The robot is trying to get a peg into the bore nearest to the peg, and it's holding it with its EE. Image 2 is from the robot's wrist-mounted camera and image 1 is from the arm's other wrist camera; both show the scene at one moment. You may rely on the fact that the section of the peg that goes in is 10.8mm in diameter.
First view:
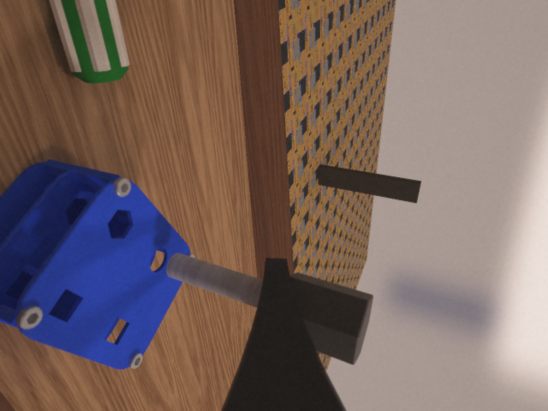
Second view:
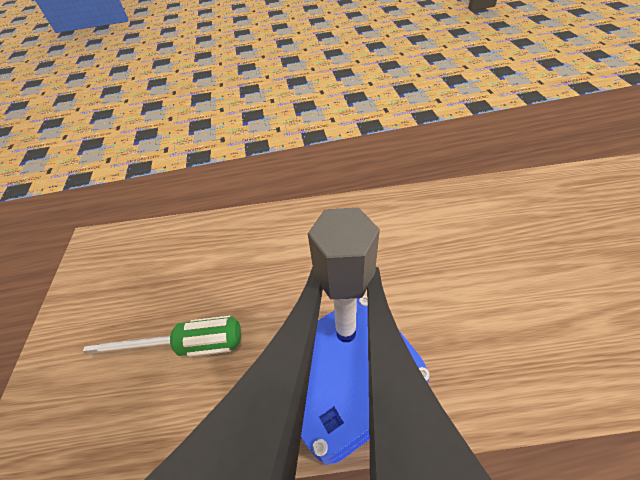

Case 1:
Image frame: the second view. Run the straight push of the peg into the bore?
Yes. It's lined up and straight, so guide it straight in.
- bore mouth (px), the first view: (158, 259)
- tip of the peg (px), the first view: (174, 265)
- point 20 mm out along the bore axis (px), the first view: (196, 272)
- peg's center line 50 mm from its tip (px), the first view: (281, 300)
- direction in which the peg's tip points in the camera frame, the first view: [-0.90, -0.21, 0.38]
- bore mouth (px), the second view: (346, 333)
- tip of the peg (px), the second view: (345, 326)
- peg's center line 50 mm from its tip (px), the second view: (344, 277)
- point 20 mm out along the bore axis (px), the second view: (345, 317)
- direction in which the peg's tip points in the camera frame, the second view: [0.07, 0.61, 0.79]
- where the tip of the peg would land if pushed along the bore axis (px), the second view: (345, 333)
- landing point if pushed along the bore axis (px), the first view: (158, 259)
